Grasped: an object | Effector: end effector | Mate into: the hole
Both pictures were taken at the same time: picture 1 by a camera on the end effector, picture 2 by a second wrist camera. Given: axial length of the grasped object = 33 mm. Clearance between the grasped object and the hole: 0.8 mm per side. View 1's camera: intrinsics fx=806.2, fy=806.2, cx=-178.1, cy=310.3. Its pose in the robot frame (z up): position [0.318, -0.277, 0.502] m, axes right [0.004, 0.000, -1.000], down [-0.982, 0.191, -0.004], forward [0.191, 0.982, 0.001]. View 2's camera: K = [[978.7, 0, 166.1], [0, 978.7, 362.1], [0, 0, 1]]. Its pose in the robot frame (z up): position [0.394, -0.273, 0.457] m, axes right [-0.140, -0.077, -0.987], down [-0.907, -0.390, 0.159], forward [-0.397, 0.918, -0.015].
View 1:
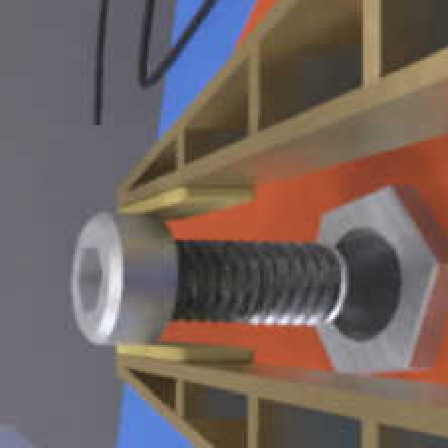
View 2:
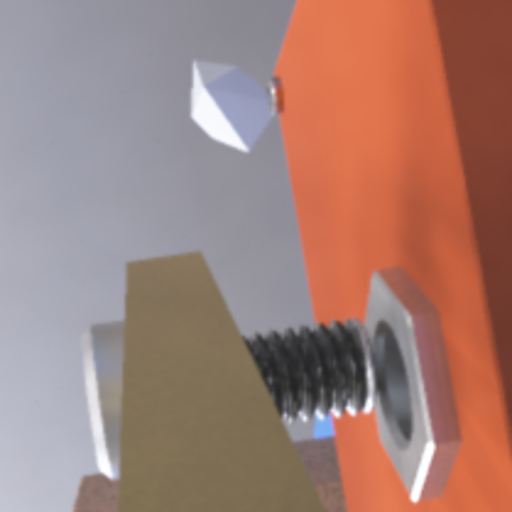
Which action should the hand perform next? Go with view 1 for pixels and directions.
Move the object 4.7 mm closer to the camera. Then guide it straight in.
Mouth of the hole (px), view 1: (360, 284)
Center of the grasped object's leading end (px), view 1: (323, 284)
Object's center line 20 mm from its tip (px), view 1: (181, 280)
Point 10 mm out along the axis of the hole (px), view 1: (285, 284)
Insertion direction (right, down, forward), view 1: [1.00, 0.00, 0.00]
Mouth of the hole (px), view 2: (391, 385)
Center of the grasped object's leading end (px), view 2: (364, 364)
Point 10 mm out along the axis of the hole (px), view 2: (307, 399)
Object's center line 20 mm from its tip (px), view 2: (199, 388)
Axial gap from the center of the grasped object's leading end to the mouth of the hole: 2.0 mm
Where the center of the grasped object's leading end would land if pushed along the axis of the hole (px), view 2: (380, 362)
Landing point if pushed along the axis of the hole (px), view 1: (337, 284)
